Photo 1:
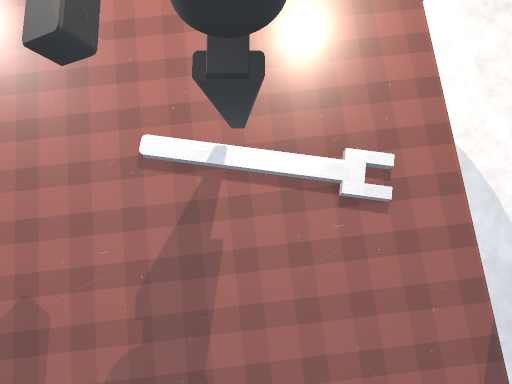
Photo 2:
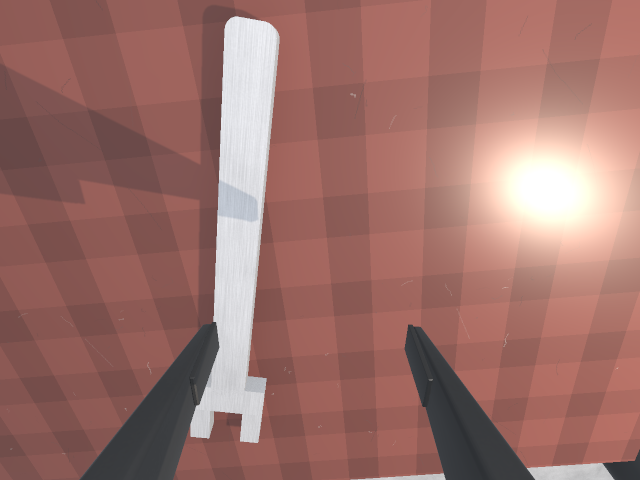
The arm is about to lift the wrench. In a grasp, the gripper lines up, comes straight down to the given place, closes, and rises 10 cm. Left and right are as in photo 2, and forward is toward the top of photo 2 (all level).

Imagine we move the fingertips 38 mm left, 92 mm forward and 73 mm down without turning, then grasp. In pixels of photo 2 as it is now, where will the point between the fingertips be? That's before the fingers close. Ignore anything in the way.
(217, 29)

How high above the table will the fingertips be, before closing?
3 mm

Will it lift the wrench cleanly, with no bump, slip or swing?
No

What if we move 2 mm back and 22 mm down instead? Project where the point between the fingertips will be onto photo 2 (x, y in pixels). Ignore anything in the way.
(313, 301)

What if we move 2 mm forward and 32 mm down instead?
(313, 280)
